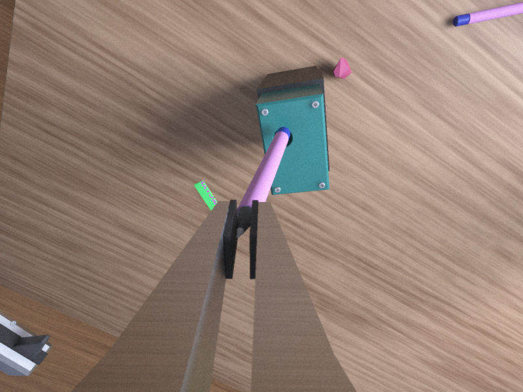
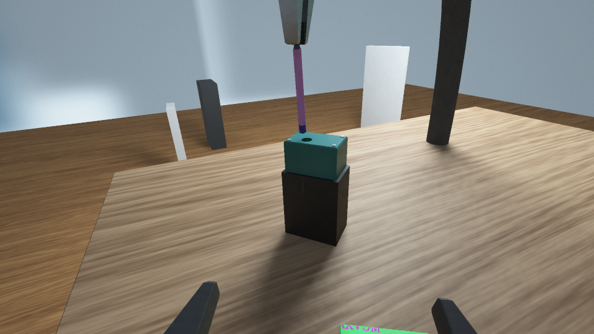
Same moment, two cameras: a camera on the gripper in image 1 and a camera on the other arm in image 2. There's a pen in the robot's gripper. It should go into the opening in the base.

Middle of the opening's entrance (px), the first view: (282, 138)
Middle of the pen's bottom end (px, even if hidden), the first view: (283, 133)
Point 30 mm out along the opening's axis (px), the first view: (280, 153)
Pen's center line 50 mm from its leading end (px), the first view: (270, 163)
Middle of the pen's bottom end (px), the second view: (302, 132)
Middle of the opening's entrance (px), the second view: (306, 139)
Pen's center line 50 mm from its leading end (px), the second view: (300, 92)
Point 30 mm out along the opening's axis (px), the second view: (306, 116)
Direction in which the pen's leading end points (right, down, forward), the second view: [0.07, 0.86, 0.51]
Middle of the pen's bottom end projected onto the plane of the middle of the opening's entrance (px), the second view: (302, 138)
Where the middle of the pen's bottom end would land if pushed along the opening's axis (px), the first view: (284, 129)
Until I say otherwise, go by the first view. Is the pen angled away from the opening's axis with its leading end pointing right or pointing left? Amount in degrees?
Right, 5°
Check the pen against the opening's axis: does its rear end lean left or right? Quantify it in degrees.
Left, 5°
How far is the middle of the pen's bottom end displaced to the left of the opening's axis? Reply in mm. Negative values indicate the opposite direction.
-0.3
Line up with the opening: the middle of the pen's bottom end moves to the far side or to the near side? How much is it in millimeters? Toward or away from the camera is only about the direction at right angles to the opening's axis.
Far side, 6.3 mm
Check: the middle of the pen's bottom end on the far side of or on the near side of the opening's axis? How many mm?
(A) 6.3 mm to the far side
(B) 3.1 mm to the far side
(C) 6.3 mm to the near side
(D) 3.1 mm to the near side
C
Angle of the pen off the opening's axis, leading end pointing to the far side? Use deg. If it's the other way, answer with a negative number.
-2
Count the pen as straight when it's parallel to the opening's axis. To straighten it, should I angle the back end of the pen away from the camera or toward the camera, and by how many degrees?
Toward the camera, 2 degrees
